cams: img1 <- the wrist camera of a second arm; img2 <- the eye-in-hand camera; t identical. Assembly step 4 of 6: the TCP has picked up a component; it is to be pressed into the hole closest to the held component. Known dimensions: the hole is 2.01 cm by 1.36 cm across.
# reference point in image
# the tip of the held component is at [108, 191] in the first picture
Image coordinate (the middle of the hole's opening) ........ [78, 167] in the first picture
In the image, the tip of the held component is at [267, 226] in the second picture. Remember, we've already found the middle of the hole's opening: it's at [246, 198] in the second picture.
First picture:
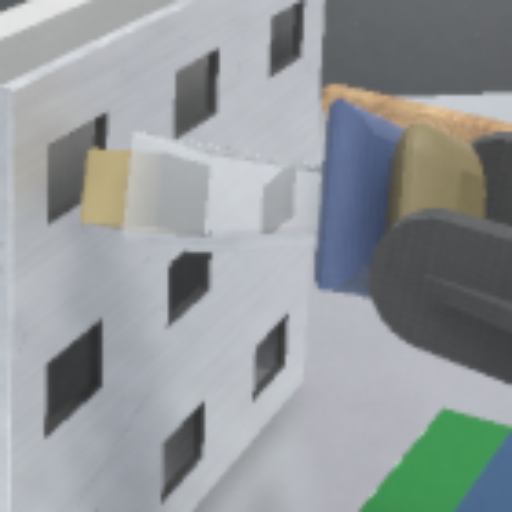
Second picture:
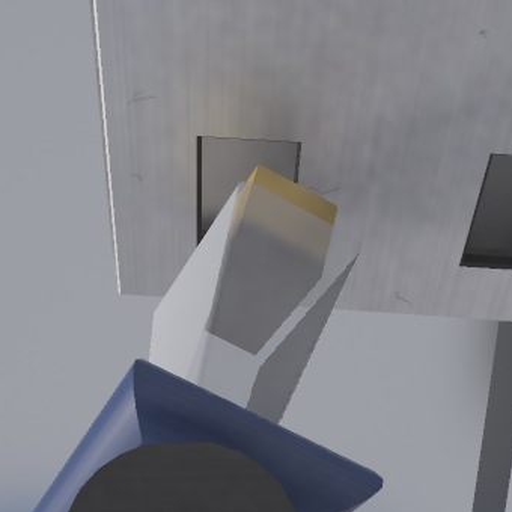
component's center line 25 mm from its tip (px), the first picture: [239, 198]
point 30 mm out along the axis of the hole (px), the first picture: [234, 197]
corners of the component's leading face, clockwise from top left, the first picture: [87, 150], [135, 163], [128, 229], [80, 220]
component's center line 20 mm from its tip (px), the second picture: [238, 326]
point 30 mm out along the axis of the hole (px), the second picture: [230, 351]
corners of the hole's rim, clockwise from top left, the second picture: [200, 139], [297, 145], [287, 252], [200, 246]
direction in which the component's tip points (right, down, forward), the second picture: [0.23, -0.79, 0.57]
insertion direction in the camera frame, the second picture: [0.10, -0.80, 0.59]
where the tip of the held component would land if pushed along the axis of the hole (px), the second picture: [269, 198]
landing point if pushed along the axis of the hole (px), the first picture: [78, 185]

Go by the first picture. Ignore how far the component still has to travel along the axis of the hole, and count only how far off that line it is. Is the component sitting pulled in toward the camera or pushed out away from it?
Pushed out away from the camera, 1.7 mm.

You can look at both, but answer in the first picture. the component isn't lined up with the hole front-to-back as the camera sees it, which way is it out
back, away from the camera

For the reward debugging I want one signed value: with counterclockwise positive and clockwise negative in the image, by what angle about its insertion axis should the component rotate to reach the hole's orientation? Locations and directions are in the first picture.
25°

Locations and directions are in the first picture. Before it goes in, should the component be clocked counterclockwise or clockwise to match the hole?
counterclockwise

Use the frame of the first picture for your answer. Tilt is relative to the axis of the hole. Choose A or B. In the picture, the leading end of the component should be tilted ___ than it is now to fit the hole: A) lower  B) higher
B

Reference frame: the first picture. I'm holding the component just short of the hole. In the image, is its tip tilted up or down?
Down

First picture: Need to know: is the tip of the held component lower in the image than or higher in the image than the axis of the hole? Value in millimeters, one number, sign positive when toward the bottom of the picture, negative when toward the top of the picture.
+3.1

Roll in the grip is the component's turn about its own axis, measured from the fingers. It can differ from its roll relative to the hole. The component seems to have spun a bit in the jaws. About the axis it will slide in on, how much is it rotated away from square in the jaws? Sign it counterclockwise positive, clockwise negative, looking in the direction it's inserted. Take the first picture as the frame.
-25°

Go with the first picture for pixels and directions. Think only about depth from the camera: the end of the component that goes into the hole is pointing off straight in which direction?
Away from the camera

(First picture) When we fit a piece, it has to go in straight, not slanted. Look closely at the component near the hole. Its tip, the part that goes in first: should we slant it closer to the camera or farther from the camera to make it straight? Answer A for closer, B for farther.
A
